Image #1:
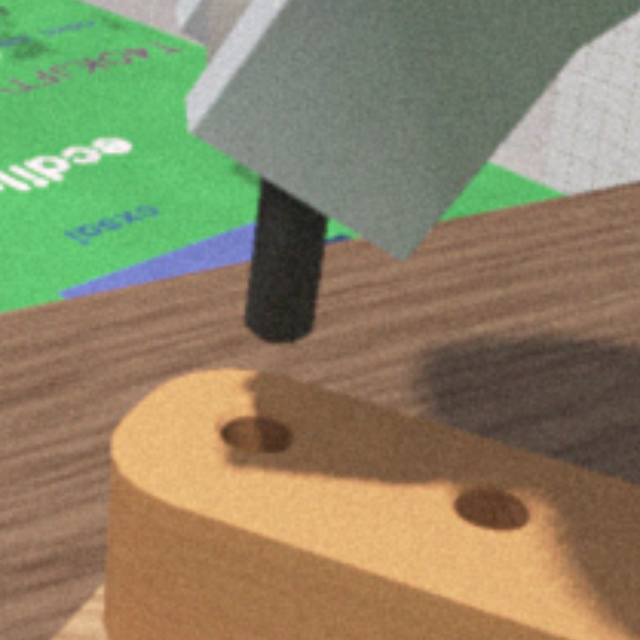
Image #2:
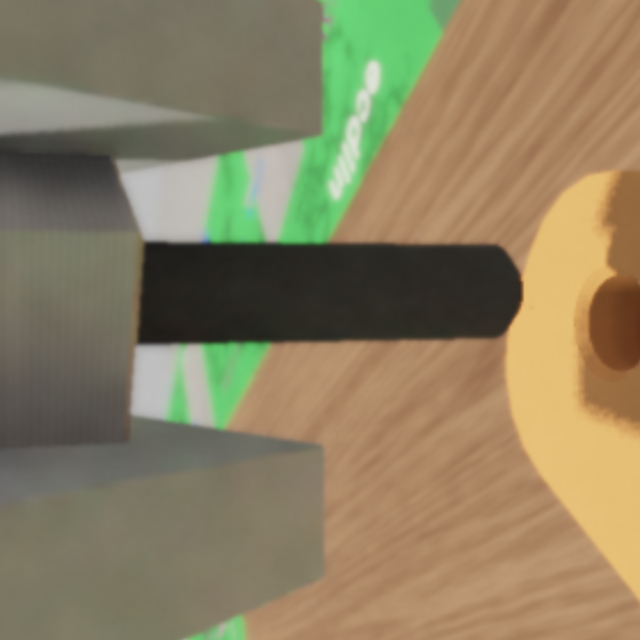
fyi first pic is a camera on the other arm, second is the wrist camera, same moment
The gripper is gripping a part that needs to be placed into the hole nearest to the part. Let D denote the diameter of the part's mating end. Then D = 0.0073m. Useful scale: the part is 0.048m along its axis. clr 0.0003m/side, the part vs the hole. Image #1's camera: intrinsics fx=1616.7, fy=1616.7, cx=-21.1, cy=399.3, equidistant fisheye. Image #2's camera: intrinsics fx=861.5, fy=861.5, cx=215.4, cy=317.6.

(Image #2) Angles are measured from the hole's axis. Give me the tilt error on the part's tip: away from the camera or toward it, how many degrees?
Away from the camera, 1.8°

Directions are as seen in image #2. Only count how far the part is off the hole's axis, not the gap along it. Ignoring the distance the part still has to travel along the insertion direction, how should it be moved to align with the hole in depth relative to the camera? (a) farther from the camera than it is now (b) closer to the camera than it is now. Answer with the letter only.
a

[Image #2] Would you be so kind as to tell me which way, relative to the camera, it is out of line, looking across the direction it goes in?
Toward the camera

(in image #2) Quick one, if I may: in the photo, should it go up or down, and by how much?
Down, 3 mm
